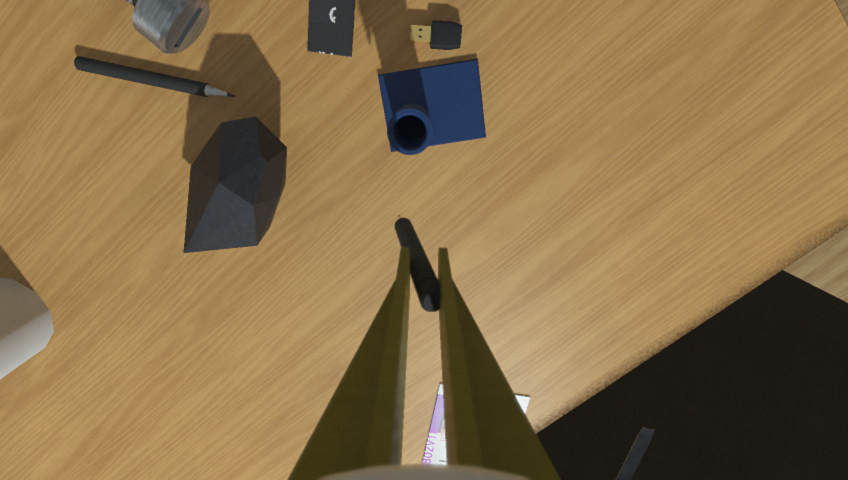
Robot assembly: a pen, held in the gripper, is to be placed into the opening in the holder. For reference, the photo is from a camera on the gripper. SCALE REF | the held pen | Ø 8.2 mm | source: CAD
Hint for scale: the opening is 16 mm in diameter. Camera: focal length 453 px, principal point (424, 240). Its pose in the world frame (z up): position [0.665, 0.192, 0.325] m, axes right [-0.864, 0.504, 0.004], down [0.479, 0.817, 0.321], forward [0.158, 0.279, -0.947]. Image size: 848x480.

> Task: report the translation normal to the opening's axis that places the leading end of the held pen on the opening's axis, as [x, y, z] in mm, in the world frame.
[-24.8, -31.5, 0.0]
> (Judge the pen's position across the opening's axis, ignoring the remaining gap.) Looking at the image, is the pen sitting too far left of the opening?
Yes
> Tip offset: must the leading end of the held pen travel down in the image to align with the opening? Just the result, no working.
no
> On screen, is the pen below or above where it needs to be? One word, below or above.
below
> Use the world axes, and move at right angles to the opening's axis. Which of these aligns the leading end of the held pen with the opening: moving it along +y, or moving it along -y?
-y
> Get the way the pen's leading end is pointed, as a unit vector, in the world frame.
[0.13, -0.10, -0.99]
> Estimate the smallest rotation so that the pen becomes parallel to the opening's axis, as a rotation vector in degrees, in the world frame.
[6, 7, 0]
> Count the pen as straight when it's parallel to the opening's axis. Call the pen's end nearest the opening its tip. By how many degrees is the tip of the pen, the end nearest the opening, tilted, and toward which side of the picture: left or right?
9° to the left
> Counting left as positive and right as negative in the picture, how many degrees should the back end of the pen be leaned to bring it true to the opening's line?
9°
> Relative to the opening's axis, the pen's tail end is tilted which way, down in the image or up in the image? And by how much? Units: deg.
1° down
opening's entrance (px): (409, 132)
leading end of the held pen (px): (399, 215)
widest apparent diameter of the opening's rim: 34 px
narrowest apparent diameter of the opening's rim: 33 px
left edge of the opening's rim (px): (393, 132)
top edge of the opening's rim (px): (409, 114)
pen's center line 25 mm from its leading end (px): (405, 231)
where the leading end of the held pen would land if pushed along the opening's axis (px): (399, 212)
